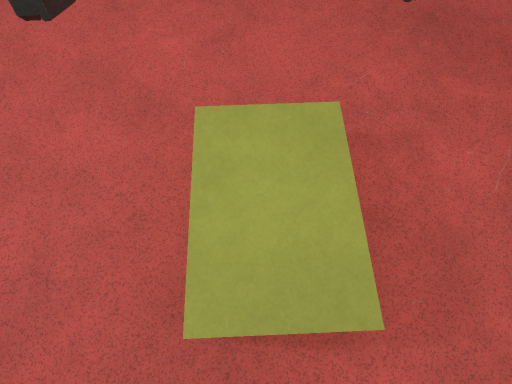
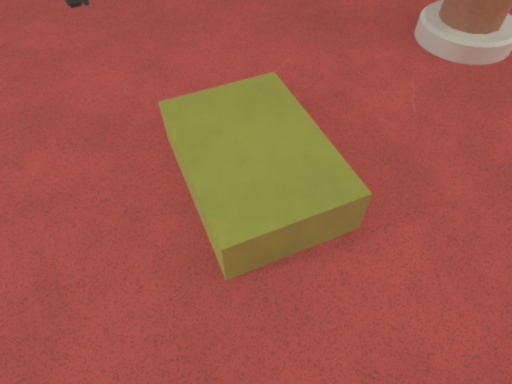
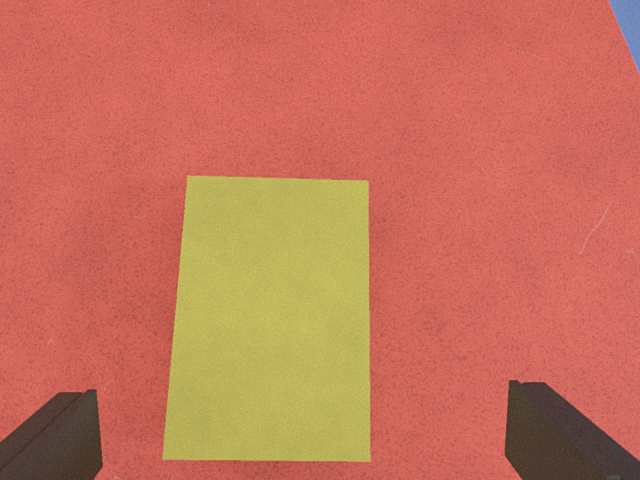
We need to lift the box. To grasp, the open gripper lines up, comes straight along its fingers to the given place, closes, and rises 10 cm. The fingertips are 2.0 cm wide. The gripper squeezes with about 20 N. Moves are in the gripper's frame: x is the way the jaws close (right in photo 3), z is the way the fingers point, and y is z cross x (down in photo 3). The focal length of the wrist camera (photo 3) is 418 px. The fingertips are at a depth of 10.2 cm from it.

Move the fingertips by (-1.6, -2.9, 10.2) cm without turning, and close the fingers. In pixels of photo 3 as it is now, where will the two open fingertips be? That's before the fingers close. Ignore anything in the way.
(166, 244) and (375, 242)

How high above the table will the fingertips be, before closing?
3.3 cm

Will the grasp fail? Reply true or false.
false
